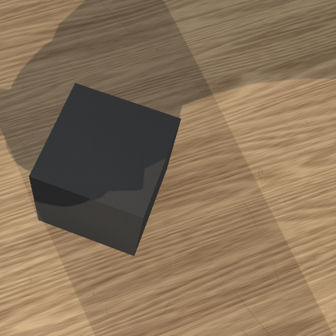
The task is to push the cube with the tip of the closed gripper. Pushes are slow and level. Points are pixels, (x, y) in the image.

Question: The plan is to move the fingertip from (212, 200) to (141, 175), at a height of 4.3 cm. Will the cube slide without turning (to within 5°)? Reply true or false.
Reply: true
